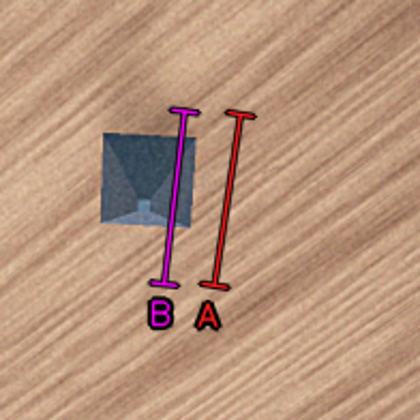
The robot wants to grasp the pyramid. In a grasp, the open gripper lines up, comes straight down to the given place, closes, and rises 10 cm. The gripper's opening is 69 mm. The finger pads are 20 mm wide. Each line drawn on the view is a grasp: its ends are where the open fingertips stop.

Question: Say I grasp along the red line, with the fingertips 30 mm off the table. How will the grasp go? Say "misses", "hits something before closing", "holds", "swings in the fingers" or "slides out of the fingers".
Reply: misses
